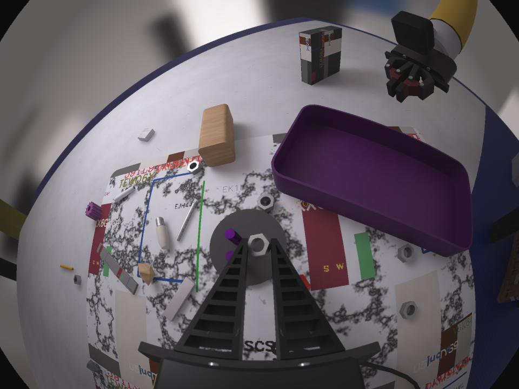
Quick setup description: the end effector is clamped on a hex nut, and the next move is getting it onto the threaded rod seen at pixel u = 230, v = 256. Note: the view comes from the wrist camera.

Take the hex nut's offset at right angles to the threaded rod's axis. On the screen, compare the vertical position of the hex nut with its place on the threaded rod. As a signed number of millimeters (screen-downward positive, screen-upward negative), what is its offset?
-6.9 mm

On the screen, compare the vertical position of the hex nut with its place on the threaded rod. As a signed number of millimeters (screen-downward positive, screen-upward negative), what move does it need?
+6.9 mm

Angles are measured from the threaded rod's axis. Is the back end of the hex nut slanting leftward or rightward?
It slants leftward.

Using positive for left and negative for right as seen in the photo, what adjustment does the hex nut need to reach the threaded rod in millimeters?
+26.1 mm

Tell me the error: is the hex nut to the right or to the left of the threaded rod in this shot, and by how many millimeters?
To the right, 26.1 millimeters
